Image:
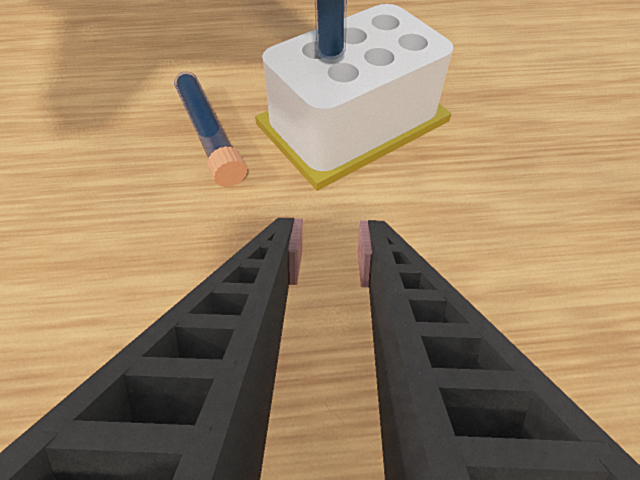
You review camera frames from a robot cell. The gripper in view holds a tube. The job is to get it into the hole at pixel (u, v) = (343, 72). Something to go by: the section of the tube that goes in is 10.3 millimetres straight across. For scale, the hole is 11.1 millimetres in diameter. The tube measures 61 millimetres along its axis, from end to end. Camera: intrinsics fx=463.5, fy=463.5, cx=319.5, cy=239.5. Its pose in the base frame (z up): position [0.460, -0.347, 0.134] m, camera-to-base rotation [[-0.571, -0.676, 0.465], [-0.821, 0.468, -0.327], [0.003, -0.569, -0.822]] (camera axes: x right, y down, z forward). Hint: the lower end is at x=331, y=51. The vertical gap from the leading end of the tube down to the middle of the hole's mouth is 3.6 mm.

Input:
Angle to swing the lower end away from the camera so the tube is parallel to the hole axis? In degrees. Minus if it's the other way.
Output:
-2.1
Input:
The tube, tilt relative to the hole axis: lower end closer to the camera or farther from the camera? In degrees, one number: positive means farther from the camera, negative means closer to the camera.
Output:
2.1
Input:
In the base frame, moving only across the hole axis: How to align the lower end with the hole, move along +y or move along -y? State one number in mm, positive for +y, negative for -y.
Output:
1
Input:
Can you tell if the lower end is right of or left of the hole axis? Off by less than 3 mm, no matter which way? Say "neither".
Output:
left
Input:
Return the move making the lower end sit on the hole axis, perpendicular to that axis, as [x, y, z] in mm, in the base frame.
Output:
[-8.1, 0.5, 0.0]
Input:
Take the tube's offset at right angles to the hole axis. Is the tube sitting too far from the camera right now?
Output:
Yes
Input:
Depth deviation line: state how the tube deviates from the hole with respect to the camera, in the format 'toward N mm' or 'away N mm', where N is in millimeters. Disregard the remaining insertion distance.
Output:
away 7 mm
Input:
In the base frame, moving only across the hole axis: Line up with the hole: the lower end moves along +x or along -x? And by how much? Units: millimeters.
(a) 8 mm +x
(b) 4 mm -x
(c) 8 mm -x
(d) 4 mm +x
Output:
c
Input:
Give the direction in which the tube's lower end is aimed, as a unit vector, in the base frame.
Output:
[0.01, -0.05, -1.00]
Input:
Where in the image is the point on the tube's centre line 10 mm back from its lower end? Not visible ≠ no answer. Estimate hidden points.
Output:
x=330, y=25
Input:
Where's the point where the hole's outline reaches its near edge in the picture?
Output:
x=343, y=82
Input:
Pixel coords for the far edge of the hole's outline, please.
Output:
x=343, y=62
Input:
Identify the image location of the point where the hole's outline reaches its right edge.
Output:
x=359, y=72
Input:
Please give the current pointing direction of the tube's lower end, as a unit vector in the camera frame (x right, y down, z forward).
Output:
[0.03, 0.54, 0.84]
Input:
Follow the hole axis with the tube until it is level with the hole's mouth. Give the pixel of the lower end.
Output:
x=331, y=60
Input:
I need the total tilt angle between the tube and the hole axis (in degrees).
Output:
2.9
